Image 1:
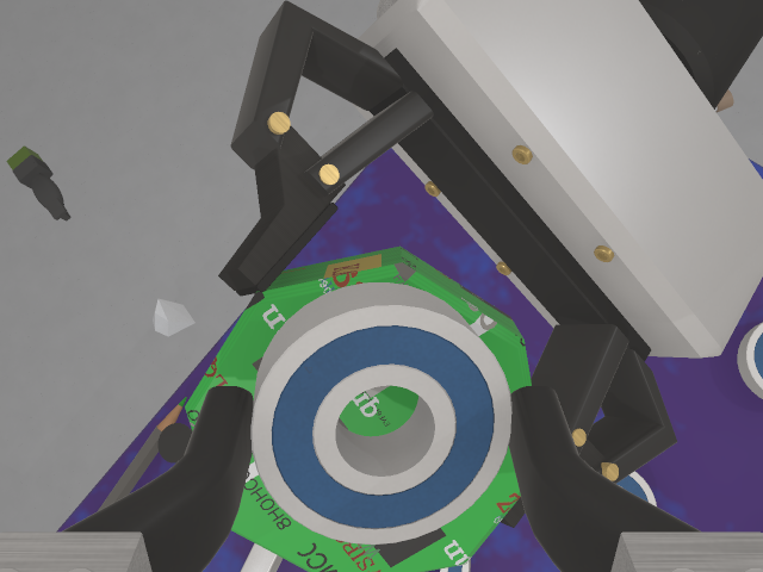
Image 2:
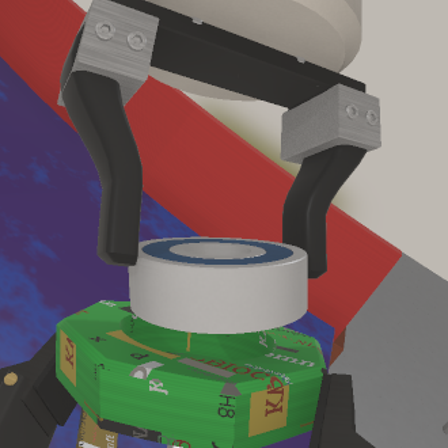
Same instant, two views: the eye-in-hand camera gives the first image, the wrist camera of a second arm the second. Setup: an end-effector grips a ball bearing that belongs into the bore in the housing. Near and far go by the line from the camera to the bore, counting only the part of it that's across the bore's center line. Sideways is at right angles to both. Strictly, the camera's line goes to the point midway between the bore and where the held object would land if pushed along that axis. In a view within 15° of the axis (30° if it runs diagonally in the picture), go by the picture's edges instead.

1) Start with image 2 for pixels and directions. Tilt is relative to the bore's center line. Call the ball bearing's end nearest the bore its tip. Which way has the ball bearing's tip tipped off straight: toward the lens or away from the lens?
Away from the lens, by 3.5°.

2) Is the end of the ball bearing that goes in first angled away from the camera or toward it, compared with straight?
away

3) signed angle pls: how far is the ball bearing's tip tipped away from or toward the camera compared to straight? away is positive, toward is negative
+3.5°

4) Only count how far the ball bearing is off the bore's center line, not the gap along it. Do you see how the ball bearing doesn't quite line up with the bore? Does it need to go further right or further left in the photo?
It needs to go further left.

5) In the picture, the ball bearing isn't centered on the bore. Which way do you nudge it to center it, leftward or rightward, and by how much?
Leftward, 5.2 mm

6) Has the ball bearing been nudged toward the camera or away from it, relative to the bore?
Toward it

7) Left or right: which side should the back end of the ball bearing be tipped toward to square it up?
Right
